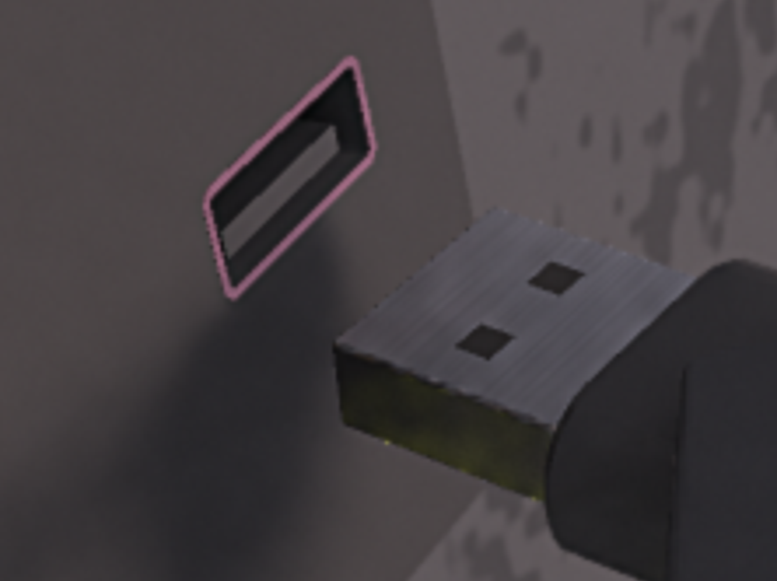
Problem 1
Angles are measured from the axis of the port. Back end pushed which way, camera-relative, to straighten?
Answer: Away from the camera.

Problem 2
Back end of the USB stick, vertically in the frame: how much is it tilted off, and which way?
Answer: 9°, down

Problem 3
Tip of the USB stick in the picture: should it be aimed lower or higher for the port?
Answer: lower

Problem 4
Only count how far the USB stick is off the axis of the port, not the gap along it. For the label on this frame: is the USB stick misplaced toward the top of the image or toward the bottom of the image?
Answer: Bottom
